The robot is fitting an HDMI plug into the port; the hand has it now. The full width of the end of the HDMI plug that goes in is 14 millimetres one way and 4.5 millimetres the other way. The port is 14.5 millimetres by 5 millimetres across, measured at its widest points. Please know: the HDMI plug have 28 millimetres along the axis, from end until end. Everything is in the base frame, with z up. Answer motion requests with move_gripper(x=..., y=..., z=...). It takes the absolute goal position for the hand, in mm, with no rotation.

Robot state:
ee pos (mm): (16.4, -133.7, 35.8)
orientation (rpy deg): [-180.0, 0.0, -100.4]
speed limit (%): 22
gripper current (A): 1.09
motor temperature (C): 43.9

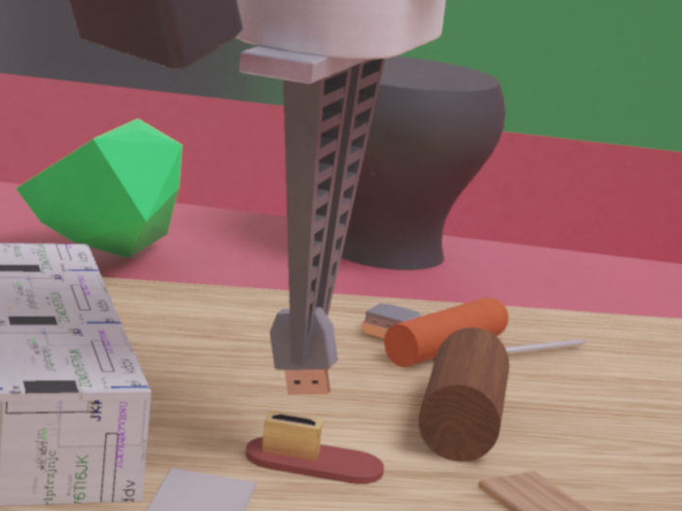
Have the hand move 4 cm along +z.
move_gripper(x=16.4, y=-133.7, z=75.8)
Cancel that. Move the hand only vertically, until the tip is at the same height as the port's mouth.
move_gripper(x=16.4, y=-133.7, z=26.2)
